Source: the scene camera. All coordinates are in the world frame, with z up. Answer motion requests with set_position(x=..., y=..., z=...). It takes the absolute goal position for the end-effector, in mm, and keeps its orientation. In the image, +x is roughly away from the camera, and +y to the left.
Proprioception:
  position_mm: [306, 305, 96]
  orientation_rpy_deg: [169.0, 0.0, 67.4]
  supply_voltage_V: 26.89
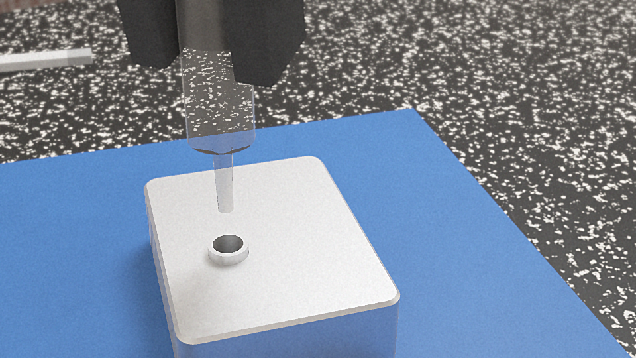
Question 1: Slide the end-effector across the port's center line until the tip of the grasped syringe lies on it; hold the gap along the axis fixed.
set_position(x=306, y=305, z=96)

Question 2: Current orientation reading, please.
[169.0, 0.0, 67.4]
